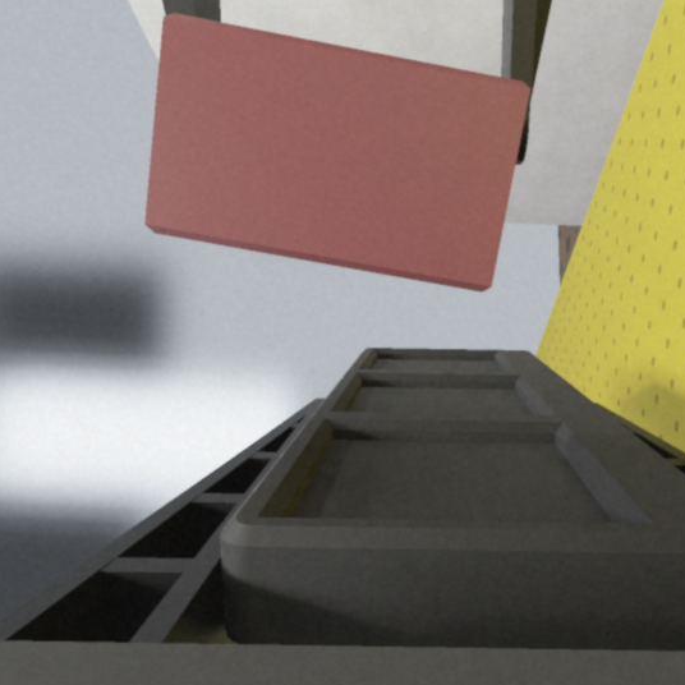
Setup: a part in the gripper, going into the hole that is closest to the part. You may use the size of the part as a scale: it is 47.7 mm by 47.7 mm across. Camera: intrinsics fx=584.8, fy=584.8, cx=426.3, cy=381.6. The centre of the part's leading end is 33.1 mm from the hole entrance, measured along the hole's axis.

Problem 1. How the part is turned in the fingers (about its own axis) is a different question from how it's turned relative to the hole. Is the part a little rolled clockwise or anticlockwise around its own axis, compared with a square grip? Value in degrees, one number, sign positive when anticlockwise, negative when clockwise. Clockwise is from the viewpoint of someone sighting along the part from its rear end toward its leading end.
0
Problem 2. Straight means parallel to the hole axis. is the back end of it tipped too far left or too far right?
right
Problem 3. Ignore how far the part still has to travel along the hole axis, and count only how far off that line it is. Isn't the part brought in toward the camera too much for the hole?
No
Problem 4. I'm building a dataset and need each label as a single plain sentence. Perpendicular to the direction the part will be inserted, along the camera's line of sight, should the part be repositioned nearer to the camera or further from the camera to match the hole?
It should be repositioned nearer to the camera.
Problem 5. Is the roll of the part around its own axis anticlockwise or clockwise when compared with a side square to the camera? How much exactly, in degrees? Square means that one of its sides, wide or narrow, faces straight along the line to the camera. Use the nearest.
8° clockwise
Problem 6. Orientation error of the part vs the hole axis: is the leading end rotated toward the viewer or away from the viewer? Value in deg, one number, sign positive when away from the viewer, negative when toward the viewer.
0
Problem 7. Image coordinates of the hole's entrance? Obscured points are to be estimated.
(448, 457)
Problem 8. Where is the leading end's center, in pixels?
(342, 265)
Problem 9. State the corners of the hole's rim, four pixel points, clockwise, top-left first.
(332, 420), (555, 424), (633, 517), (275, 511)
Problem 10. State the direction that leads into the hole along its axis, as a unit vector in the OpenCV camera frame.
[-0.02, 0.98, 0.19]
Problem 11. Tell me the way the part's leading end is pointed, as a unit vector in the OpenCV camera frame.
[-0.17, 0.97, 0.18]
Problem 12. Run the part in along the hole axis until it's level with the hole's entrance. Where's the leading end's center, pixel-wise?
(344, 445)
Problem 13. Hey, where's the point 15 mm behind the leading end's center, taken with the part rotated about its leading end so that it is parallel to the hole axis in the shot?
(341, 176)
